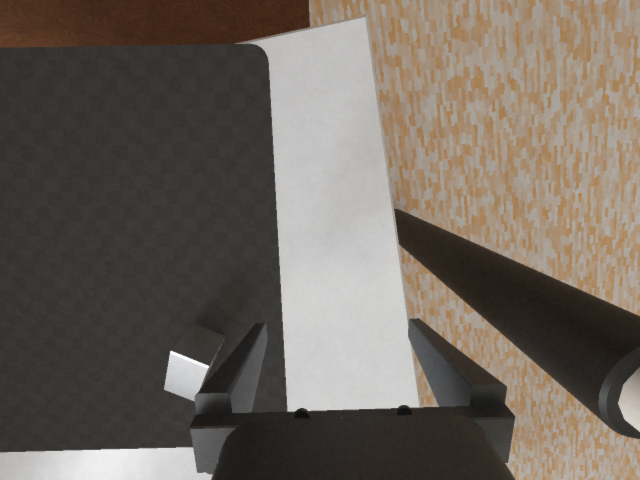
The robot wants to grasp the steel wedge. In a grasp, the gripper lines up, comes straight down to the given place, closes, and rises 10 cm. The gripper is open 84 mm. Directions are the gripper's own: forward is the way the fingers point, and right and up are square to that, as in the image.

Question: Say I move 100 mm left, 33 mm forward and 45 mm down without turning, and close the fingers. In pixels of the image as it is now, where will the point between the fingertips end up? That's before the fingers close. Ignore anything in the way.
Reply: [200, 364]

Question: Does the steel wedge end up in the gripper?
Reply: Yes.

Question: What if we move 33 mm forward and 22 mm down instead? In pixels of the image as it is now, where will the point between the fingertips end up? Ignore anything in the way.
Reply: [334, 332]

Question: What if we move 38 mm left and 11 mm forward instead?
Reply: [276, 322]

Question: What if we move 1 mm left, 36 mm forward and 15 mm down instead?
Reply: [332, 322]
